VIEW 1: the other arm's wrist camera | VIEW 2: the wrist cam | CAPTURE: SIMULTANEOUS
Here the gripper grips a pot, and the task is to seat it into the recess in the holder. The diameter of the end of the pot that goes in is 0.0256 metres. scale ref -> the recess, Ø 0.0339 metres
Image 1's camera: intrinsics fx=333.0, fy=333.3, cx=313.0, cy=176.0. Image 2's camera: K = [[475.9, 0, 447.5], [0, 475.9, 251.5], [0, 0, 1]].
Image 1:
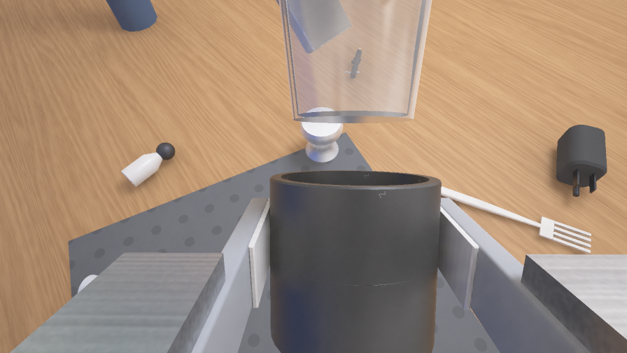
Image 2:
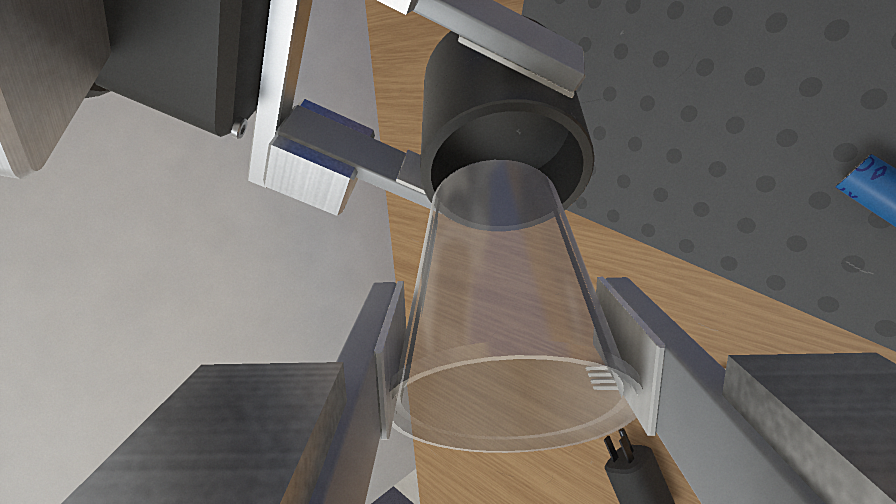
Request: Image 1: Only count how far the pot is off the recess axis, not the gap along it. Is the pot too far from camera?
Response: No
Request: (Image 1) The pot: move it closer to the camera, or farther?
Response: Farther
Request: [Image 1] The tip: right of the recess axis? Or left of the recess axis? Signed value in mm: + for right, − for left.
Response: -1
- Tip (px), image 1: (351, 120)
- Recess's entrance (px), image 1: (353, 176)
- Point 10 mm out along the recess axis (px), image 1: (354, 133)
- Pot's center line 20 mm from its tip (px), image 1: (353, 23)
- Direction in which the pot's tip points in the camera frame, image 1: [-0.01, 0.99, 0.11]
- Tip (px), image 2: (494, 208)
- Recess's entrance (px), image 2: (506, 175)
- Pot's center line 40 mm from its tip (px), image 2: (509, 400)
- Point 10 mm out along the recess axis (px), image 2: (510, 208)
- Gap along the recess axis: 13 mm
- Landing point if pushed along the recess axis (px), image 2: (490, 166)
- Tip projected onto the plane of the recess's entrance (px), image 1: (350, 178)
